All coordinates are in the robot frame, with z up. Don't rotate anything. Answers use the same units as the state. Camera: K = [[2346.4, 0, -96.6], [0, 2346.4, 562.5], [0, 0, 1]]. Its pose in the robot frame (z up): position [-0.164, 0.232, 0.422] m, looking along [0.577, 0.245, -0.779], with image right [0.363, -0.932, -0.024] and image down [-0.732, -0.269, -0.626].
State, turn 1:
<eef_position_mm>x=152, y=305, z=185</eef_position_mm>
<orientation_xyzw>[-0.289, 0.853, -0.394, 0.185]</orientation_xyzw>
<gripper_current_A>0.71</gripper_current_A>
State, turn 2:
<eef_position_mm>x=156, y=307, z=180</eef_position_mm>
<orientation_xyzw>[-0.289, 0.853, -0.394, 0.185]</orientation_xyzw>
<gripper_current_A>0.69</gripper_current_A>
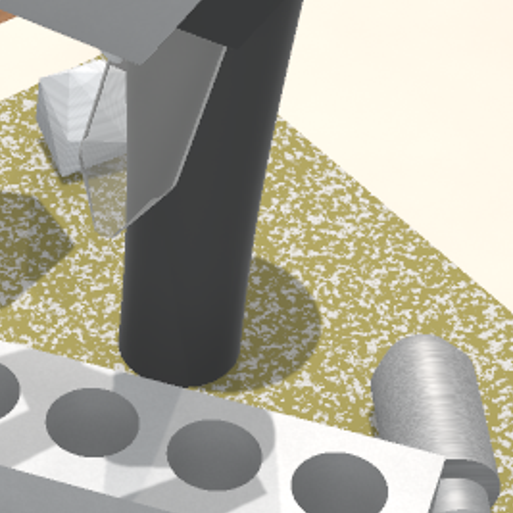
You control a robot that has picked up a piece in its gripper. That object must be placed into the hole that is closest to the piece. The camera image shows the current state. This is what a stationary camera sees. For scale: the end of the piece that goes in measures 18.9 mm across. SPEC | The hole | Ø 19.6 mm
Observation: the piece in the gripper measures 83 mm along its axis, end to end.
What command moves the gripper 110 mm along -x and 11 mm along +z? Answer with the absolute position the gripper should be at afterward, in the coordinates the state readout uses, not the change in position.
x=46, y=307, z=191
